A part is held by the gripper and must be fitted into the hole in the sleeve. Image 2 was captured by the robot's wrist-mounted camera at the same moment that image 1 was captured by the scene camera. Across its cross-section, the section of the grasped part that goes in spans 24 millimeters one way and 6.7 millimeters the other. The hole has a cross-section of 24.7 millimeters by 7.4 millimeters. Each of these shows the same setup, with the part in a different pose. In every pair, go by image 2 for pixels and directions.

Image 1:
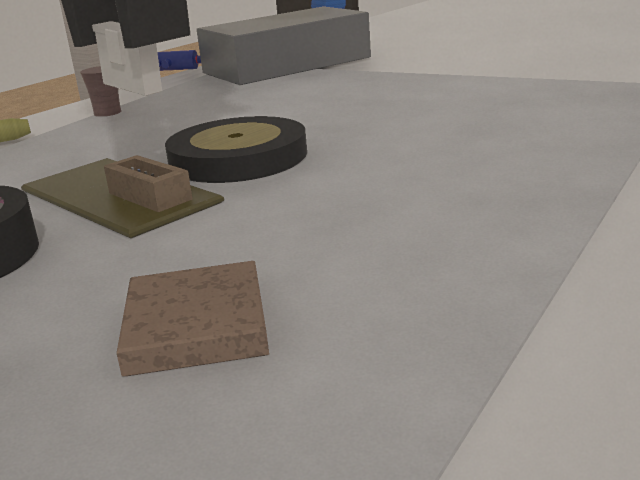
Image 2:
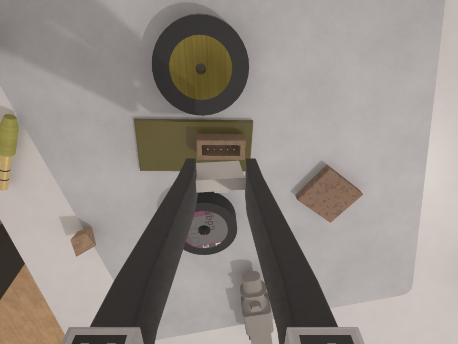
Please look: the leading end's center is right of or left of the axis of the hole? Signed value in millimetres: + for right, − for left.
-2.6
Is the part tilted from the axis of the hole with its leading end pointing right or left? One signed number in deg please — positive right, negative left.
-3.9
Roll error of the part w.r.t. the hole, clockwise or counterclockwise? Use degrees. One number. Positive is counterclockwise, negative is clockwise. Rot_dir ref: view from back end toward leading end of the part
1.9
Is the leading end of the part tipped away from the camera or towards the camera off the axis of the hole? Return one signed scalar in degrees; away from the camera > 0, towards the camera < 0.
-0.2
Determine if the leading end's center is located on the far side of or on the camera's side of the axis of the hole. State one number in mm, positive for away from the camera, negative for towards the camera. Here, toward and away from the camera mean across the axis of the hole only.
-2.7
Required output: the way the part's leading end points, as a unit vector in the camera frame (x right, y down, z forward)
[-0.12, -0.50, 0.86]

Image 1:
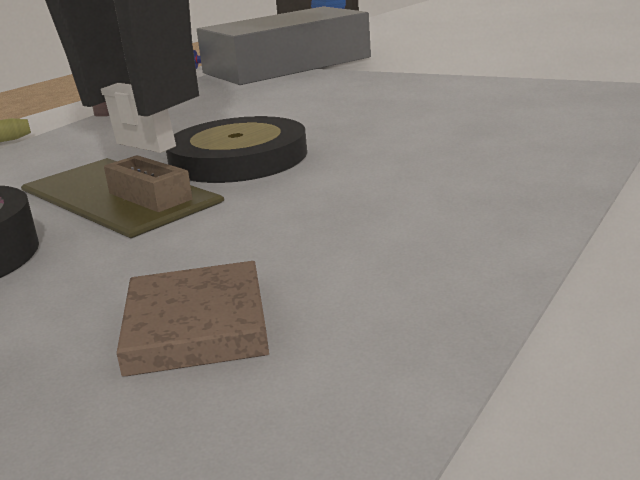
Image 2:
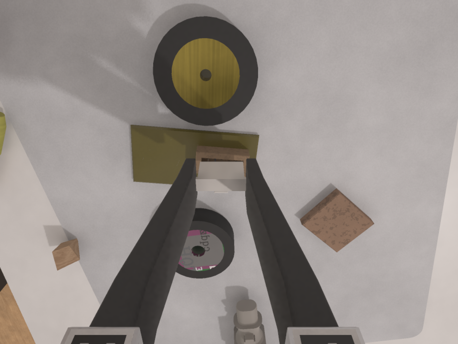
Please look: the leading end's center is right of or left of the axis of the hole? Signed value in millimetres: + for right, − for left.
-0.2
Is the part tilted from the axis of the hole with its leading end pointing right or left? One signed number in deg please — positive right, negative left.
0.2
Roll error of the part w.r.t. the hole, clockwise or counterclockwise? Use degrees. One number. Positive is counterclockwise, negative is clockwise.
4.9
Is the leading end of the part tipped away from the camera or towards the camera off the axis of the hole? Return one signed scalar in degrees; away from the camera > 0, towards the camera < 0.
-3.5
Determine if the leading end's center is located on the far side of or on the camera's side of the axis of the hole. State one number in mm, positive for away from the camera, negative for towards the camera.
-2.3
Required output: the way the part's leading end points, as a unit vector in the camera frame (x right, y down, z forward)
[0.00, -0.51, 0.86]

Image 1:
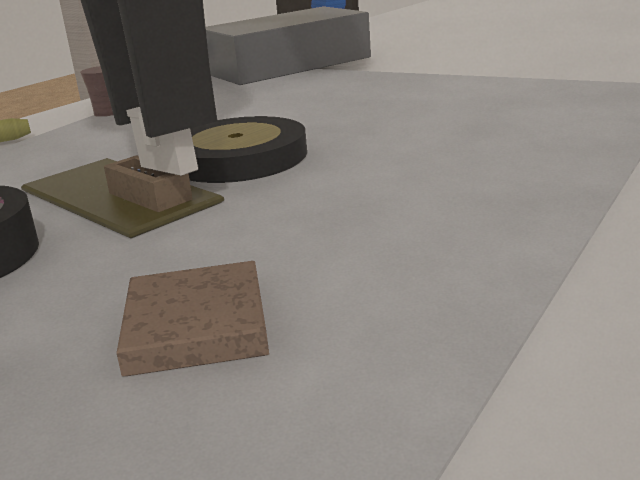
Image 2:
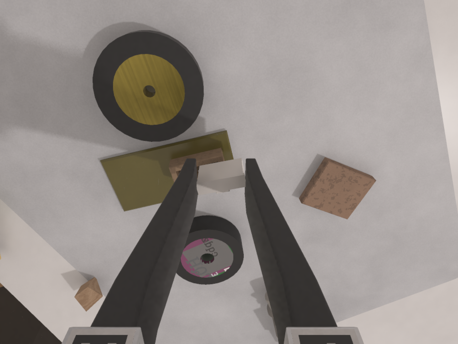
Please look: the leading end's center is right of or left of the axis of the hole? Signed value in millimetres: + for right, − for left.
13.3
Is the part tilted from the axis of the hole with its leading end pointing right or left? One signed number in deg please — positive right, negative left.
4.1
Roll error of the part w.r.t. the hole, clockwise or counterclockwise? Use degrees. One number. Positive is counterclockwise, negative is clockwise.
-0.7
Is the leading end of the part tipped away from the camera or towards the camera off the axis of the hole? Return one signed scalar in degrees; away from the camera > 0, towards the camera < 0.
-1.0
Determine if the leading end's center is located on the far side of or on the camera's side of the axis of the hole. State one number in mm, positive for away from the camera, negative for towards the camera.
-3.7
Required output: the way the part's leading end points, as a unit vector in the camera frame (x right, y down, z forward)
[0.00, -0.51, 0.86]

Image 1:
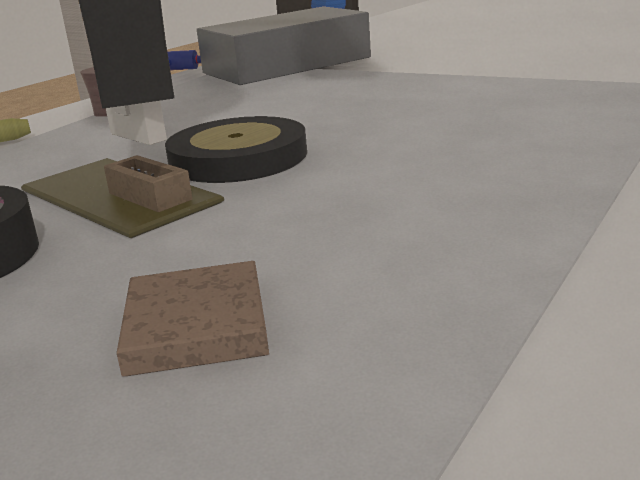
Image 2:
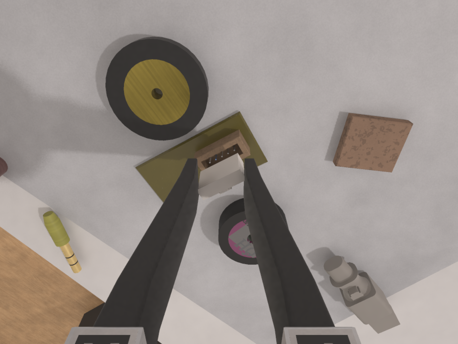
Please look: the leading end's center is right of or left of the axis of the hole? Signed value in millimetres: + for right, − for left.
0.1
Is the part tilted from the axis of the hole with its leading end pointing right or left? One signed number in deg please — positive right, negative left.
-0.2
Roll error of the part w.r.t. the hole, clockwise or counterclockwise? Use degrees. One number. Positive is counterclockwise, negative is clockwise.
0.0
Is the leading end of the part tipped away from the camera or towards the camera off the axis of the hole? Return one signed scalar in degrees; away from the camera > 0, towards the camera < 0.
0.0
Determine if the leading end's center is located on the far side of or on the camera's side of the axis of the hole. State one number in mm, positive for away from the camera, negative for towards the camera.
0.2
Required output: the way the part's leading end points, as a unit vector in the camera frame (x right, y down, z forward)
[0.00, -0.51, 0.86]

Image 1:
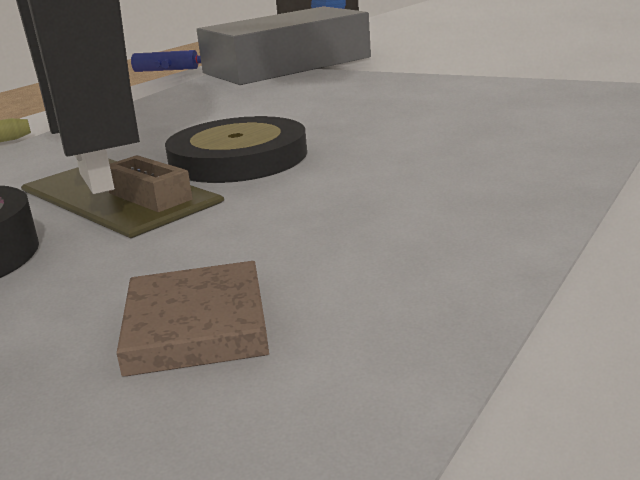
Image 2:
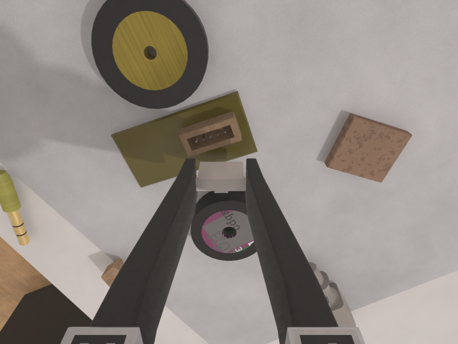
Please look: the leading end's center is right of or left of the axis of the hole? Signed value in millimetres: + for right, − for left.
7.0
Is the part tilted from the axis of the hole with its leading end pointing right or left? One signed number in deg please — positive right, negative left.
0.3
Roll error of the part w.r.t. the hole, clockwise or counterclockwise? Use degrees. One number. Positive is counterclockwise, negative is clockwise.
-19.1
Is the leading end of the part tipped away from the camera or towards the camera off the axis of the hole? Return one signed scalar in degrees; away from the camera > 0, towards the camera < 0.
-0.1
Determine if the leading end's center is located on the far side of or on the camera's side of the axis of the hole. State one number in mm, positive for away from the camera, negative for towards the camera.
16.8
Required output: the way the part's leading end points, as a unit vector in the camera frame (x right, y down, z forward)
[0.00, -0.51, 0.86]

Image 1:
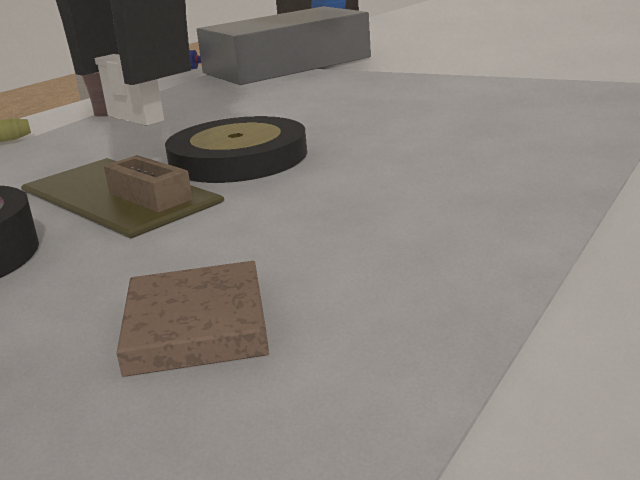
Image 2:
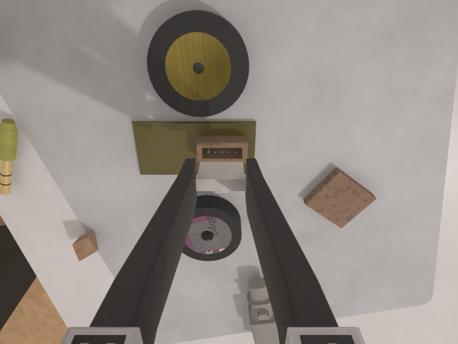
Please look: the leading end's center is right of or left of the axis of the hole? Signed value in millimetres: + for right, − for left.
0.0
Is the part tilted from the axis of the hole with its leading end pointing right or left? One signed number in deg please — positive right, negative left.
0.0
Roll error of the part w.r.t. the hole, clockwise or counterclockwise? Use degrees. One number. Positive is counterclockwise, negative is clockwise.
0.0
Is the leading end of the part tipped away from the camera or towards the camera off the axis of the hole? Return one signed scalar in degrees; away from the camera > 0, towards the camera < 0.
0.0
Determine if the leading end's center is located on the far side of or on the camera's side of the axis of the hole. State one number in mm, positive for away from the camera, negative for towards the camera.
0.0
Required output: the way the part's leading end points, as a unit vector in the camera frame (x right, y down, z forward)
[0.00, -0.51, 0.86]
